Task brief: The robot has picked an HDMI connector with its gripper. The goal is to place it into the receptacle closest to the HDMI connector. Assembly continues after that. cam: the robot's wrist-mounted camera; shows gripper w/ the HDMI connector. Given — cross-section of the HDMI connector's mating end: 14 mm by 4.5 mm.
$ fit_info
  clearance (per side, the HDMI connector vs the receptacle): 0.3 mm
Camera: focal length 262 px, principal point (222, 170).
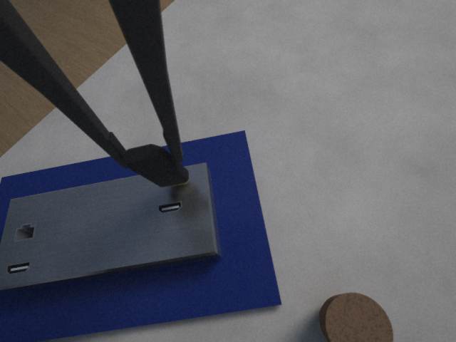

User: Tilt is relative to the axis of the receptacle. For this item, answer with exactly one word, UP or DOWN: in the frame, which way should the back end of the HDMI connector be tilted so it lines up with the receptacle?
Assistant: UP

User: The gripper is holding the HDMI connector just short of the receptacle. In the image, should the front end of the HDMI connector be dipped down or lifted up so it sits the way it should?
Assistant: down

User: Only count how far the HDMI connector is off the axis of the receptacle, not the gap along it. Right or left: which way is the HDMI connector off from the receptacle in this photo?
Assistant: It's off to the right.

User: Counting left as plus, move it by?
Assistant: 6 mm

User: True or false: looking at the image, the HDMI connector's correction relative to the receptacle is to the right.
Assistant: False

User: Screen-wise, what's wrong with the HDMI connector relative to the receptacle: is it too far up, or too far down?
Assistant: It's too far up on the screen.

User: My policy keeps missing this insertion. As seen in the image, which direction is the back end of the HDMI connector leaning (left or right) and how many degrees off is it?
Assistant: Left, 5 degrees

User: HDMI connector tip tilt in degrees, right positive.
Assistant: 5
